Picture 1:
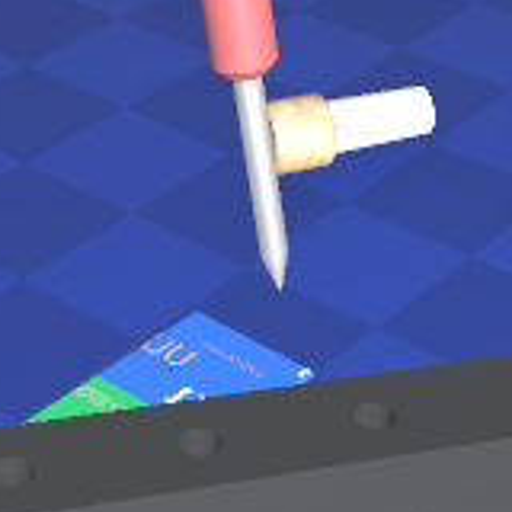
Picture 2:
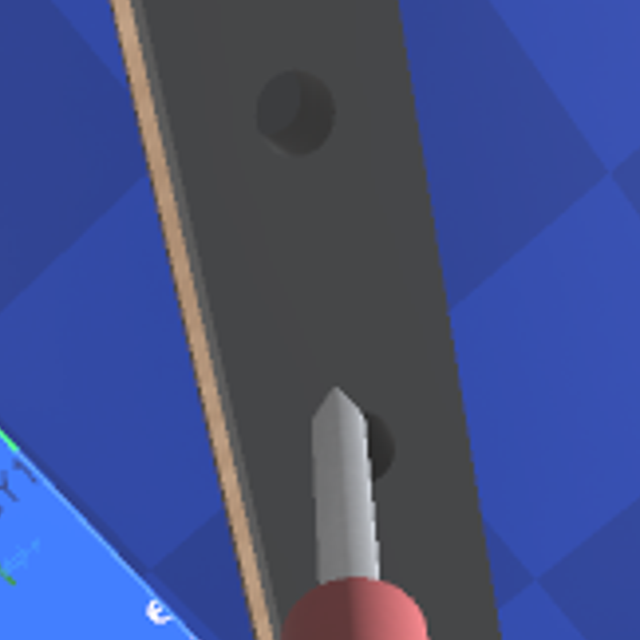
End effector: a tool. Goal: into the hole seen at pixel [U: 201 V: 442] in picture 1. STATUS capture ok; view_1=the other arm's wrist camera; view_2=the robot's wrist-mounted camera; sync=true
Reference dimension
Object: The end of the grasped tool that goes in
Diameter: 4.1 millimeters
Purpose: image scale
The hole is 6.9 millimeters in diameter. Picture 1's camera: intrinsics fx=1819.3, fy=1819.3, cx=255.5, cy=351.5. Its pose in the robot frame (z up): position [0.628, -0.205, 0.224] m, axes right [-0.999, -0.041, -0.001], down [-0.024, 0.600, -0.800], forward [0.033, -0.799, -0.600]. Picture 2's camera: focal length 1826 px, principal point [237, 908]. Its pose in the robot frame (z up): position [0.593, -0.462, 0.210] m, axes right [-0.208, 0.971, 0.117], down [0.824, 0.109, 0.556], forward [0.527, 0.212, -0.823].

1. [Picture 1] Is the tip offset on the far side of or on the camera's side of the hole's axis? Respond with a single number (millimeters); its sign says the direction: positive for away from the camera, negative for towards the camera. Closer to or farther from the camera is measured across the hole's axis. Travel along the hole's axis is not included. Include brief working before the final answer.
Picture 1: tip at [279, 288], hole at [201, 442]
Picture 2: tip at [335, 391], hole at [359, 448]
Let g be the gap along the axis, d the offset away from picture 1's camera, and s the offset to the right in picture 1
s ≈ 8.8 mm
In picture 1 it looks 24.2 mm out along the axis: 0.8 g + 0.6 d - 0.01 s = 24.2
In picture 2 it looks -4.8 mm out along the axis: 0.27 g - 0.7 d - 0.65 s = -4.8
Solving: g = 24.3 mm, d = 8.1 mm
So: 8.1
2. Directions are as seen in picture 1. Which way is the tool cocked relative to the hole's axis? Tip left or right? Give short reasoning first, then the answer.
Tip at [279, 288]
30 mm back along its center line: [251, 104]
If it were straight, that would be at [304, 108]
The difference has a component of 53.8 px left
At about 7.1 px/mm, that's 53.8 / 7.1 = 7.6 mm
Its rear end leans asin(7.6 / 30) = 15° that way, so its tip points right
So: right
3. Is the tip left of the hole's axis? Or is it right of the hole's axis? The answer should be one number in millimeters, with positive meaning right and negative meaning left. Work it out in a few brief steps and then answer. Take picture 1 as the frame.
Tip at [279, 288], hole at [201, 442]
Gap along the axis ≈ 24.4 mm
Pushed straight in, it lands at [261, 418]
Its miss has a component of 56.5 px right
Scale that way ≈ 6.44 px/mm
Offset = 56.5 / 6.44 = 8.8 mm
So: 8.8
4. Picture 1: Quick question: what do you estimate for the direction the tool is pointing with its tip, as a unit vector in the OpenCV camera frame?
[0.14, 0.85, 0.51]
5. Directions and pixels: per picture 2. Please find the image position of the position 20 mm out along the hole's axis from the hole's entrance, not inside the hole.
[394, 503]
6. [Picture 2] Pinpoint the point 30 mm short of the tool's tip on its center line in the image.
[349, 587]
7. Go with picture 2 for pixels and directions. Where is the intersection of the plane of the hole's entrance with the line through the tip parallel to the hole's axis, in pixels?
[298, 336]
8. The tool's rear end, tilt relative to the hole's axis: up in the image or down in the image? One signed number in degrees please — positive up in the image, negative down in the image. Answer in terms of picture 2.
-14
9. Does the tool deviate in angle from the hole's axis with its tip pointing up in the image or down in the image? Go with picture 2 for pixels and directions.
up
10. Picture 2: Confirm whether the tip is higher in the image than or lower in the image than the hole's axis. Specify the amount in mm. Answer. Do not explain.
higher, 10.4 mm
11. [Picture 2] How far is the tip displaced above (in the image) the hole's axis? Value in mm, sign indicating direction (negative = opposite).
10.4
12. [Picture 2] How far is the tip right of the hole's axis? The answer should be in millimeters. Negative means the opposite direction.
-5.9
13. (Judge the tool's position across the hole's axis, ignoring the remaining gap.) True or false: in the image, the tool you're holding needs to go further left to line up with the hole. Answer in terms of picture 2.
False
